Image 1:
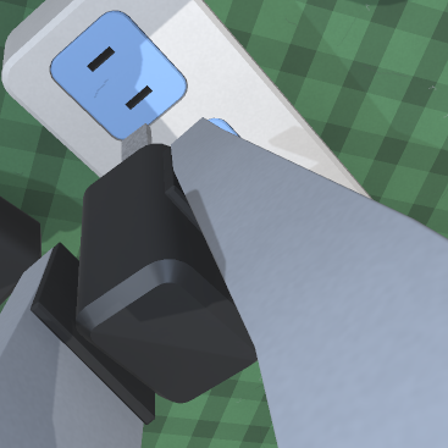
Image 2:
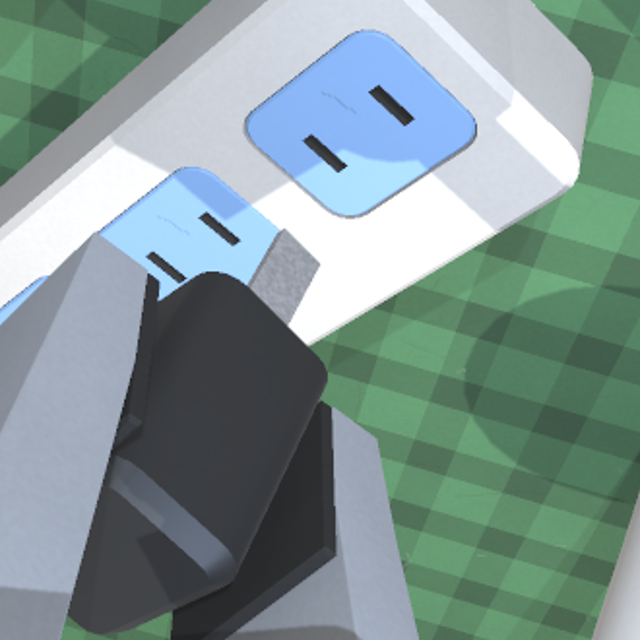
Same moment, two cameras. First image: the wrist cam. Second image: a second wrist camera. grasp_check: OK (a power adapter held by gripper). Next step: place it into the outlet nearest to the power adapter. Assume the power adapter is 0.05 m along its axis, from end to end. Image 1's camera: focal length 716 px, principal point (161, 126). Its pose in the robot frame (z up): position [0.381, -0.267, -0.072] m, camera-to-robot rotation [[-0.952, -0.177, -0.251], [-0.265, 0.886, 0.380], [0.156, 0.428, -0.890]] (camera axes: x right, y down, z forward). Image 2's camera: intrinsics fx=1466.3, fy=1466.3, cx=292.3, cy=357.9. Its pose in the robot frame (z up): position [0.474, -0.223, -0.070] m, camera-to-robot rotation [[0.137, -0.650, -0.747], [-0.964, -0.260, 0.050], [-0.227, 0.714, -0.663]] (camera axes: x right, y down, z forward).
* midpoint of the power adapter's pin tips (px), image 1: (156, 153)
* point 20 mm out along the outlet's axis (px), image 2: (325, 231)
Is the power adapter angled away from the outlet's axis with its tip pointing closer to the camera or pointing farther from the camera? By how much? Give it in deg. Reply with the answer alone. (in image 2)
farther, 3°
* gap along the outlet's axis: 22.3 mm
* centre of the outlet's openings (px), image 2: (357, 130)
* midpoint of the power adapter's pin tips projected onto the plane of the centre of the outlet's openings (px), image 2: (306, 156)
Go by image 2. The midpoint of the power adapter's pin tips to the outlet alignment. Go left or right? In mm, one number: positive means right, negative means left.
+5.3
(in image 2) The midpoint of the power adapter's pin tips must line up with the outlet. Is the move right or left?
right
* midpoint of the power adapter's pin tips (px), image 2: (266, 269)
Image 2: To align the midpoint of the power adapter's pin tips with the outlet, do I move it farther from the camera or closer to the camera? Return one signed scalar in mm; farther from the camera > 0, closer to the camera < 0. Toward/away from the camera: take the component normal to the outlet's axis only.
-7.2
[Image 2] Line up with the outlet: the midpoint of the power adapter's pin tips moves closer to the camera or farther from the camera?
closer
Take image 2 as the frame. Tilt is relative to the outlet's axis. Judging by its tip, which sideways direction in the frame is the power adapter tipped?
Right
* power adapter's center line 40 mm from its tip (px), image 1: (170, 296)
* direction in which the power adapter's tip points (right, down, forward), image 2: [0.32, -0.63, 0.70]
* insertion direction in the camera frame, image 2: [0.23, -0.71, 0.66]
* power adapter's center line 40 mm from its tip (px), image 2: (137, 495)
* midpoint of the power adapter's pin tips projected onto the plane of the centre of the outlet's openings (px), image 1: (142, 108)
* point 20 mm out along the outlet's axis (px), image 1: (130, 116)
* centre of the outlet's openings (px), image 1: (120, 78)
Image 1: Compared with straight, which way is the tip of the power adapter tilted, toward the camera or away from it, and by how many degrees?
Toward the camera, 4°
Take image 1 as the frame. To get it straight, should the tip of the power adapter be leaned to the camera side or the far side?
Lean it 4° to the far side.
